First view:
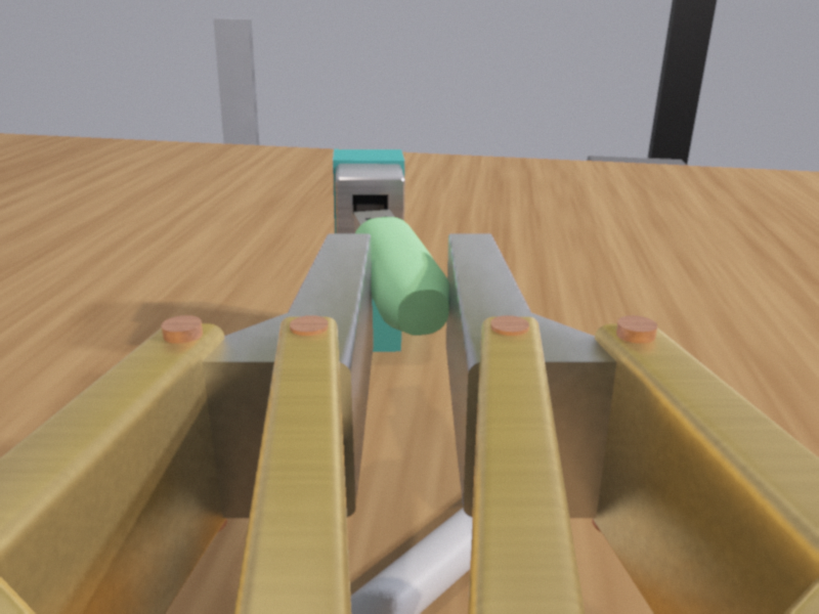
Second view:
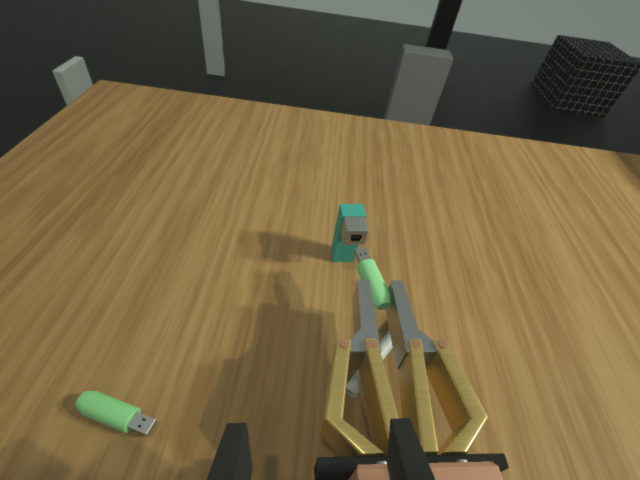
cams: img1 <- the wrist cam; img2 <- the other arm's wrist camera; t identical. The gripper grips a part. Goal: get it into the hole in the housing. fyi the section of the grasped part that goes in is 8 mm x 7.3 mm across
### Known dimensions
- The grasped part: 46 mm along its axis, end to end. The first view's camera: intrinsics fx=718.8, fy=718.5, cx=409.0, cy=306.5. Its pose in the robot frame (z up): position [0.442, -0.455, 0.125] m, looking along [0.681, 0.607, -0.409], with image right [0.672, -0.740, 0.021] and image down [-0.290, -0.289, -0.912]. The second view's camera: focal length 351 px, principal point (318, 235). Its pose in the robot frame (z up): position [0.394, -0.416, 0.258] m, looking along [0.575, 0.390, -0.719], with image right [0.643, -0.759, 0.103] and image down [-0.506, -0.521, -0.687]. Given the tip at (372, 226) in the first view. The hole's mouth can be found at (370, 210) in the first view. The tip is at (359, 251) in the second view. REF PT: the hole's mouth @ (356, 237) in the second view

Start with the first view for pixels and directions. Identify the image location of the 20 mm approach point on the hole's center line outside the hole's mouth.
(372, 237)
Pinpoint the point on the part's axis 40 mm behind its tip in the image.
(415, 299)
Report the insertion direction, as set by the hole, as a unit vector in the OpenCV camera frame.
[-0.08, -0.41, 0.91]
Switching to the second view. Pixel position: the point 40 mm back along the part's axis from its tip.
(380, 298)
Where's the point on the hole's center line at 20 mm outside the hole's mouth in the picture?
(361, 259)
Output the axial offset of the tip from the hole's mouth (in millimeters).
13 mm
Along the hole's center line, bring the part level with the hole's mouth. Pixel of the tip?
(356, 237)
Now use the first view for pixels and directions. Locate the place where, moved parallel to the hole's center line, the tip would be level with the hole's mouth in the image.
(370, 210)
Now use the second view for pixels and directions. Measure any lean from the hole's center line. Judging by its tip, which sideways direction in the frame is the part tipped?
Left
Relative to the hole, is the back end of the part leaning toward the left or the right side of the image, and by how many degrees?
Toward the right side, 8 degrees
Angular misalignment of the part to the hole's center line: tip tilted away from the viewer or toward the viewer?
Toward
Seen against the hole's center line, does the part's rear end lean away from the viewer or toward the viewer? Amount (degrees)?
Away, 3 deg
